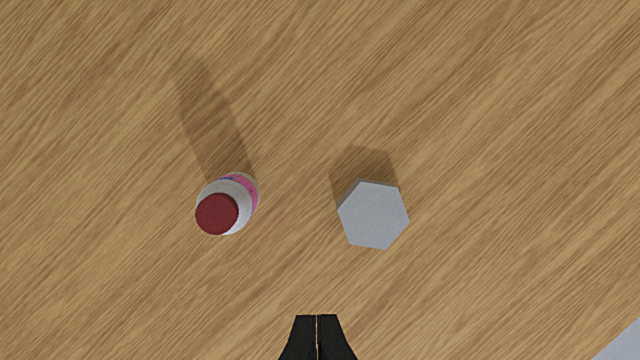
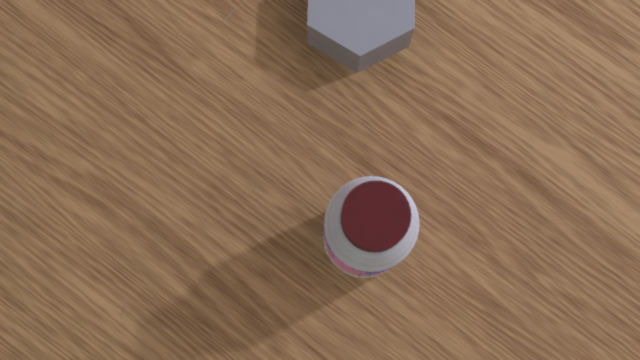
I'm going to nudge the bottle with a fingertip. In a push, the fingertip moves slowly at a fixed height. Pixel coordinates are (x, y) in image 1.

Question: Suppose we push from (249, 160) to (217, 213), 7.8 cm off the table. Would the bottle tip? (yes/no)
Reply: yes
